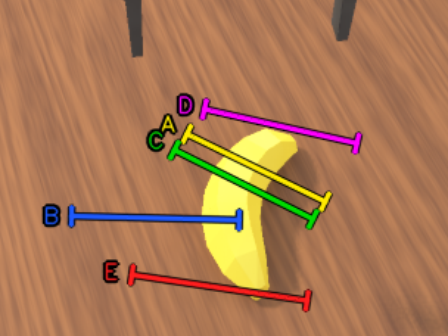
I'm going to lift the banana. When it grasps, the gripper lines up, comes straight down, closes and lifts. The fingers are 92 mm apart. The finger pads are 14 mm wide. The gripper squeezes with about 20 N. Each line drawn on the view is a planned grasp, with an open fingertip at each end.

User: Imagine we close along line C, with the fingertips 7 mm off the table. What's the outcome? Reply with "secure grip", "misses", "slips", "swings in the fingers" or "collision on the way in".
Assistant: secure grip
